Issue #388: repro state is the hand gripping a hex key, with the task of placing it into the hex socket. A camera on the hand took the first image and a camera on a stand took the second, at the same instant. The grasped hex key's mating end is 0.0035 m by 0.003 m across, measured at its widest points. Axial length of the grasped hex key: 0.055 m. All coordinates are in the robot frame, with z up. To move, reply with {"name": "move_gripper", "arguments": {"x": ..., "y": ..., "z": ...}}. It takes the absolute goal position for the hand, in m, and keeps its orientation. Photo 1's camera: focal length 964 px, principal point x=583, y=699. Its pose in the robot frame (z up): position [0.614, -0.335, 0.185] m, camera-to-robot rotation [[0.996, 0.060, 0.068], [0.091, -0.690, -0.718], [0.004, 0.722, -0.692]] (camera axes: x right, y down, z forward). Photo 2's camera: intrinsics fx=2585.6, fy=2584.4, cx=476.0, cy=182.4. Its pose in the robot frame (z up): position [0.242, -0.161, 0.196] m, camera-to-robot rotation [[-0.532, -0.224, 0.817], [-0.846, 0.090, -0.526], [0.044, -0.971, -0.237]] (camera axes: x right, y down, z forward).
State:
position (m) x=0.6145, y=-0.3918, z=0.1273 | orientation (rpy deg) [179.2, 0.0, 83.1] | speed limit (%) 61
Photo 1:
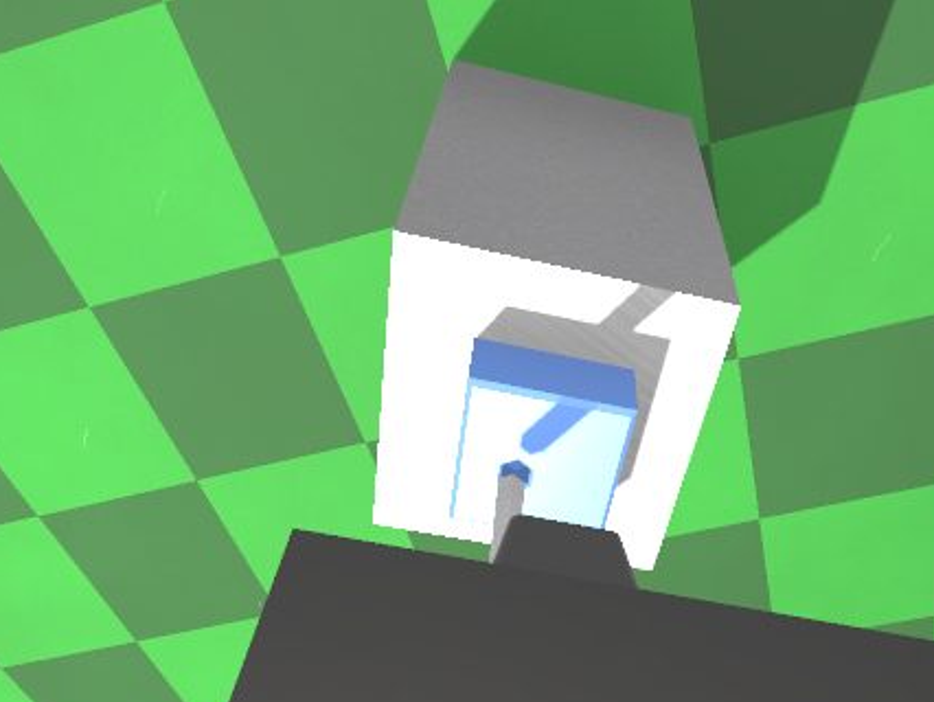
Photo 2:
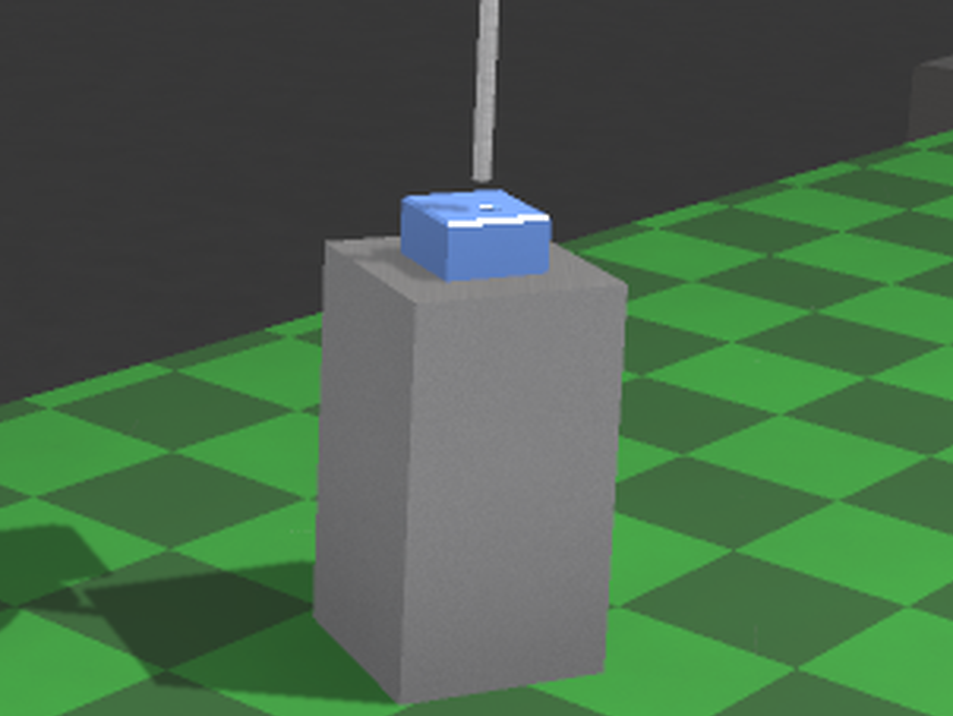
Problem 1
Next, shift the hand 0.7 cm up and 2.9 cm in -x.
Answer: {"name": "move_gripper", "arguments": {"x": 0.5855, "y": -0.3918, "z": 0.1343}}
